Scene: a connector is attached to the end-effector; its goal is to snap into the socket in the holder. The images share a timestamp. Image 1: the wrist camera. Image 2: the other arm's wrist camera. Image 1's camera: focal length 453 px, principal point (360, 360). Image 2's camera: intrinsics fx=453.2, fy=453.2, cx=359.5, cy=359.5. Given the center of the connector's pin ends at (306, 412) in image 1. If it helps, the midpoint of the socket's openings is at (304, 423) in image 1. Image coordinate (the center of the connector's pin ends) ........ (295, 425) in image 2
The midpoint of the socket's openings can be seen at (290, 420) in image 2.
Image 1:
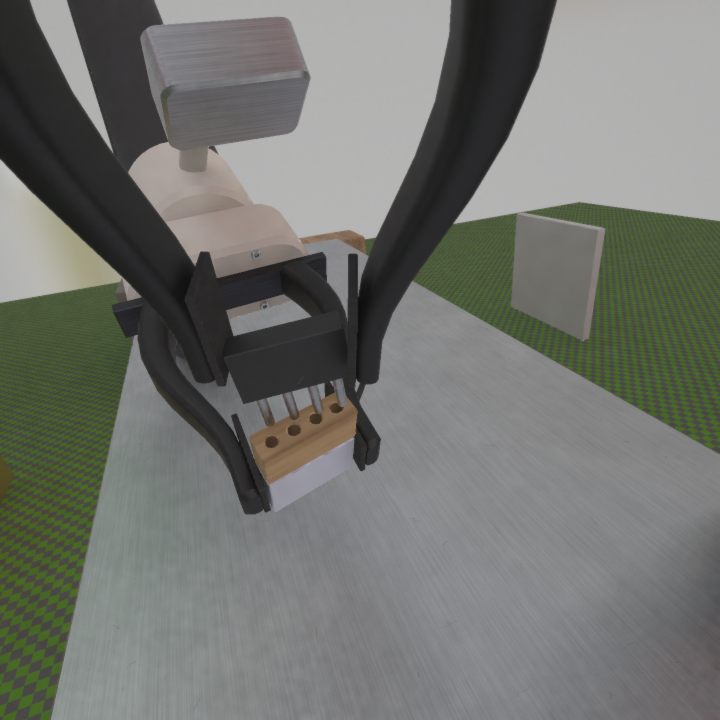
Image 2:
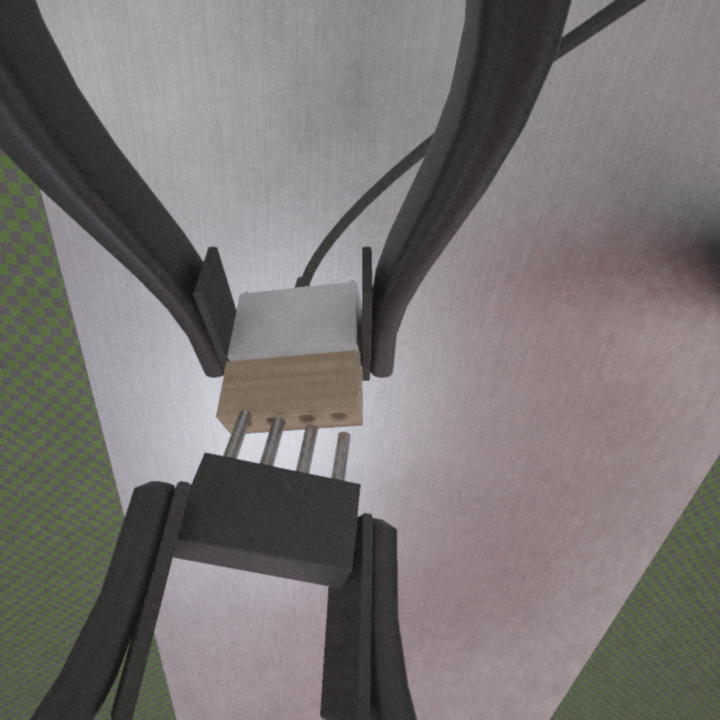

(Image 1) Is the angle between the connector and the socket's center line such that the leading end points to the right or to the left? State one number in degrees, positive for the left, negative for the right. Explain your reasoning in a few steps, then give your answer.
Leading end at (306, 412)
30 mm back along its center line: (285, 341)
If it were straight, that would be at (303, 352)
The difference has a component of 17.9 px to the left
At about 3.65 px/mm, that's 17.9 / 3.65 = 4.9 mm
Its rear end leans asin(4.9 / 30) = 9° that way, so its leading end points to the right
Final answer: -9

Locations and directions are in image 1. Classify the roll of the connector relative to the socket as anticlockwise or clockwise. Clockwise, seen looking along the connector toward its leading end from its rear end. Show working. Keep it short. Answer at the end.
Across its leading end, its midline runs from (266, 423) to (346, 402)
Matched to the socket, that would run from (270, 433) to (341, 393)
So it's rolled about 20° clockwise
Final answer: clockwise

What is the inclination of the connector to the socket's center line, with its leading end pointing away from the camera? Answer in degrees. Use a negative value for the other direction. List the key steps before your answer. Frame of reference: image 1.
If it were straight, the connector would be seen about 33° from end-on
It's seen about 44° from end-on
Its rear end leans 44 - 33 = 11° further from the camera, so its leading end points nearer to the camera
Final answer: -11

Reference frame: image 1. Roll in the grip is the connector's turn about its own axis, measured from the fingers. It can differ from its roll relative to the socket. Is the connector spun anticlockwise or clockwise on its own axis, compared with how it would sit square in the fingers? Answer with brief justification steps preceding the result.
Across its leading end, its midline runs from (266, 423) to (346, 402)
Square in the fingers, that would run from (266, 416) to (347, 409)
So it's rolled about 13° anticlockwise
Final answer: anticlockwise

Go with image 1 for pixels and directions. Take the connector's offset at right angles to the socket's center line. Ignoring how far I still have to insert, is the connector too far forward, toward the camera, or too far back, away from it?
It's too far back.

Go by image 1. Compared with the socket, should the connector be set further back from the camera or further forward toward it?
Further forward
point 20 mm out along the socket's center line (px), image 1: (302, 386)
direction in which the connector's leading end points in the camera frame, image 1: [0.13, 0.74, 0.66]
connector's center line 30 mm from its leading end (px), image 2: (264, 547)
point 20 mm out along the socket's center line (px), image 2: (283, 502)
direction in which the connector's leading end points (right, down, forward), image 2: [0.09, -0.68, 0.73]
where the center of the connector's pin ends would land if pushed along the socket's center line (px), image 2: (296, 416)
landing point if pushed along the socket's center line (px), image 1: (307, 416)

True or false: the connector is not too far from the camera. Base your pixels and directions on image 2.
True

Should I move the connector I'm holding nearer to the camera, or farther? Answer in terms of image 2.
I should move it farther.

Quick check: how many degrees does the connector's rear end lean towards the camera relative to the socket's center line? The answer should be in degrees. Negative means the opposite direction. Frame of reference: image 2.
+11

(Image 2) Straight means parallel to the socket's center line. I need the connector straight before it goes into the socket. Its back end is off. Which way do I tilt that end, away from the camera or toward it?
Away from the camera.
